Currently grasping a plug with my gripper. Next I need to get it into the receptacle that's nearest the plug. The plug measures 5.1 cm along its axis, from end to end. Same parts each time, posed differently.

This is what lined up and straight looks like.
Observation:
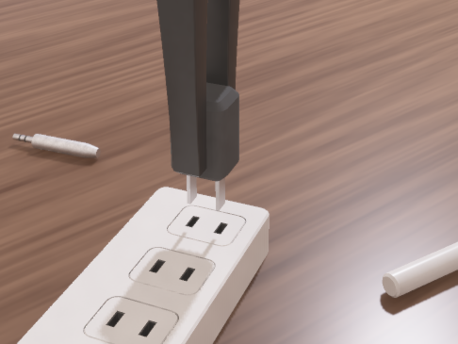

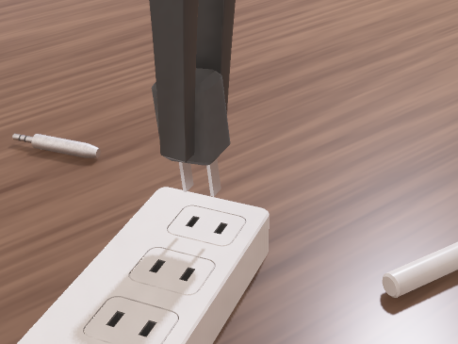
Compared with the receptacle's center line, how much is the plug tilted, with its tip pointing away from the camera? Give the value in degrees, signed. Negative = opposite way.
-3
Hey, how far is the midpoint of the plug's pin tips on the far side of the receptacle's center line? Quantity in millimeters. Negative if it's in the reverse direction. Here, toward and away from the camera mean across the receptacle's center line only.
0.7
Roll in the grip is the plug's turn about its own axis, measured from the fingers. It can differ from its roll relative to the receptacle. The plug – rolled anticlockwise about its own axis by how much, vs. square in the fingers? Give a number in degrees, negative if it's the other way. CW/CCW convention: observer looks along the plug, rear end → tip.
0
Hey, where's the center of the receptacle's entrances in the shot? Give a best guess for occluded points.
(206, 224)
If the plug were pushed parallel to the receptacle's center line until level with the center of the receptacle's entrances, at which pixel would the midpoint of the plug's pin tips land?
(202, 224)
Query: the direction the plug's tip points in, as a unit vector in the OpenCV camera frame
[0.12, 0.92, 0.38]

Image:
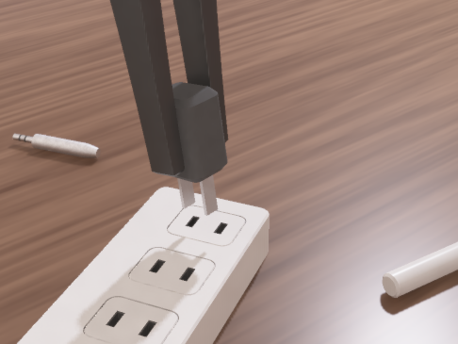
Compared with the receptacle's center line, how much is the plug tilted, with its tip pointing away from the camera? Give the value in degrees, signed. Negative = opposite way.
-7
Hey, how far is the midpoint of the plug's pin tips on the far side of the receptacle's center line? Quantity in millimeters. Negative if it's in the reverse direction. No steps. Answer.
-4.8
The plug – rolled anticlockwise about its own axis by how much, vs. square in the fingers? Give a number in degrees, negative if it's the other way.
-7
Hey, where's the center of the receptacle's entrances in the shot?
(206, 224)
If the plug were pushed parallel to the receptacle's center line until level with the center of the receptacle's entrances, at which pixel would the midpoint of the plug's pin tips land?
(200, 231)
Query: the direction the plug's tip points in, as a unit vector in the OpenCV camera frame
[0.14, 0.94, 0.31]

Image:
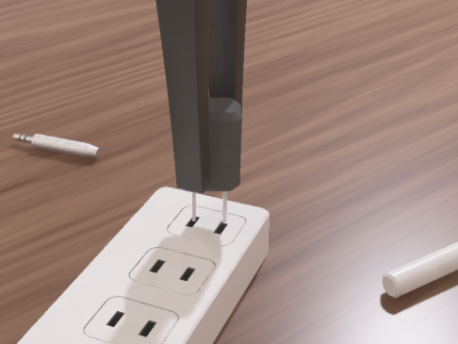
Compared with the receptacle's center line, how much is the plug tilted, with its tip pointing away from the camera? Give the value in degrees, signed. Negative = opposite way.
-3
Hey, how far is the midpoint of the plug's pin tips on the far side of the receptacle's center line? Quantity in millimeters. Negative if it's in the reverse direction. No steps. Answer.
2.0
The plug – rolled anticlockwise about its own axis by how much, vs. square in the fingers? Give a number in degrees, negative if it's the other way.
25
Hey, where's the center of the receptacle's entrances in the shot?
(206, 224)
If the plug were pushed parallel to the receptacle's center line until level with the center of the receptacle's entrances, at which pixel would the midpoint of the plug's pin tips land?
(209, 222)
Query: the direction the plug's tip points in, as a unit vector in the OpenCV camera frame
[-0.01, 0.93, 0.37]

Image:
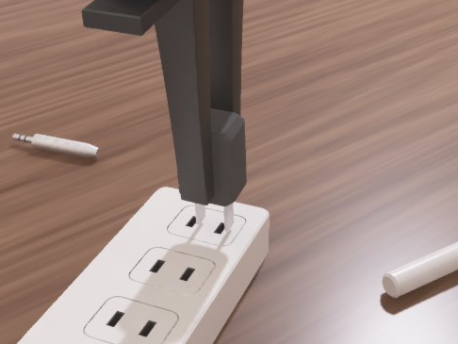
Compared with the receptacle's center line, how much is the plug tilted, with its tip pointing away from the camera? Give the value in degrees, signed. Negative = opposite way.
5
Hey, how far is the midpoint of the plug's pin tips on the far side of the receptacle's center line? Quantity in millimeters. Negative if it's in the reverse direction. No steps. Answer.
-2.0
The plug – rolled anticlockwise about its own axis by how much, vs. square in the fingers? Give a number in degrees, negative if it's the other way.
0
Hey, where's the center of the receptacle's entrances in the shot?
(206, 224)
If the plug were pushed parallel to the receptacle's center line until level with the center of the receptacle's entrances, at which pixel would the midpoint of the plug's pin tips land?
(215, 227)
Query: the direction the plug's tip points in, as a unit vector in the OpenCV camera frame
[0.05, 0.86, 0.50]

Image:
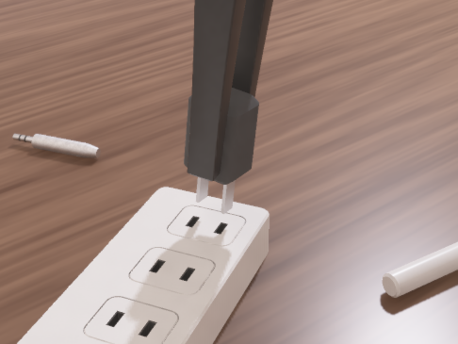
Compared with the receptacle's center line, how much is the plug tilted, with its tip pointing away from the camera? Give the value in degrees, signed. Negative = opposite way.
0
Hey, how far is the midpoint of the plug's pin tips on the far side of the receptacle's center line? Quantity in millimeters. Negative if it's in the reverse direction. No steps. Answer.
4.1
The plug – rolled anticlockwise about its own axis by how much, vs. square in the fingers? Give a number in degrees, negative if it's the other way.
-12
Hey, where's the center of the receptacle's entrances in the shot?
(206, 224)
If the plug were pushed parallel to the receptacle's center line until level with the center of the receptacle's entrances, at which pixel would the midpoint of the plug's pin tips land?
(214, 219)
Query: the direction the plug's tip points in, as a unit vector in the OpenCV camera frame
[-0.07, 0.91, 0.42]

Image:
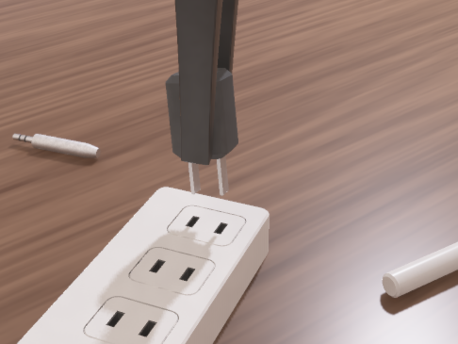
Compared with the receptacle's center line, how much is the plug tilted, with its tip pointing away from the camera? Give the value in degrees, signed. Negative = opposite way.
-14
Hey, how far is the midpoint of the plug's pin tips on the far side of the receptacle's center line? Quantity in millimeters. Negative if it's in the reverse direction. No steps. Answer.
4.6
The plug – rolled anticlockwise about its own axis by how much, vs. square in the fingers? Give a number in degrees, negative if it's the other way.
-7
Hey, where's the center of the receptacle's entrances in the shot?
(206, 224)
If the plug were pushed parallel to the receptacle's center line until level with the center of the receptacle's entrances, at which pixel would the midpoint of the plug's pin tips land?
(210, 218)
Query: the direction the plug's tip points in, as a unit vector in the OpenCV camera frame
[0.10, 0.98, 0.18]

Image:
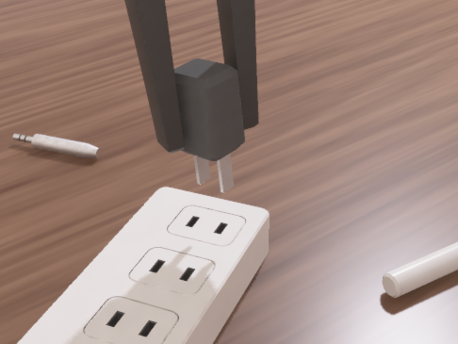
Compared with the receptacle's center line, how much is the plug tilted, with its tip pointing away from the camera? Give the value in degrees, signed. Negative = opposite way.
-2
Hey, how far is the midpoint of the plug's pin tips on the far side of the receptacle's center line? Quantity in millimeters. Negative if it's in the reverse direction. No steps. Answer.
-1.7
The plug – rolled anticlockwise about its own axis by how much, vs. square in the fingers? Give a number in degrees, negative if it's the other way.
22
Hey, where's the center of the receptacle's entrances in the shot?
(206, 224)
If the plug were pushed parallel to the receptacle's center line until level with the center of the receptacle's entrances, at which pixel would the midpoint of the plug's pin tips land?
(216, 227)
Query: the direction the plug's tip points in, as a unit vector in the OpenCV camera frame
[0.12, 0.91, 0.39]
